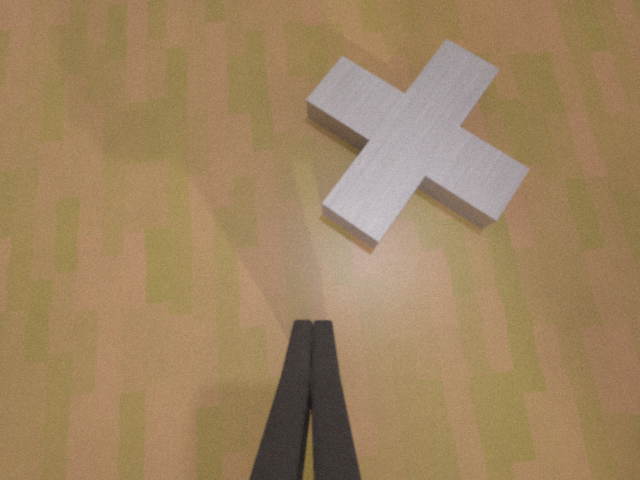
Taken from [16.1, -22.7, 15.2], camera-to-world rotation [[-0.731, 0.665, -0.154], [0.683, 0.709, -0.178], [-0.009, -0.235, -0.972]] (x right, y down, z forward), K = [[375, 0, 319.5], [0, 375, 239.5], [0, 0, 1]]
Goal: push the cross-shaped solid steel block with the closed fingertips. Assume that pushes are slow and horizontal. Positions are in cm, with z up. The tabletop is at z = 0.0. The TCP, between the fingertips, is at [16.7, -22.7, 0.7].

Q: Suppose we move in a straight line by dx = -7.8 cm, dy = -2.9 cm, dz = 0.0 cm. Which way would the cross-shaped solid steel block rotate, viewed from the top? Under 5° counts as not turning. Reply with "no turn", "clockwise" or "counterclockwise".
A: no turn

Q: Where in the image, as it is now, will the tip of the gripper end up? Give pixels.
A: [401, 157]

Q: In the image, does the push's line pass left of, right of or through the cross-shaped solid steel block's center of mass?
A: Through it
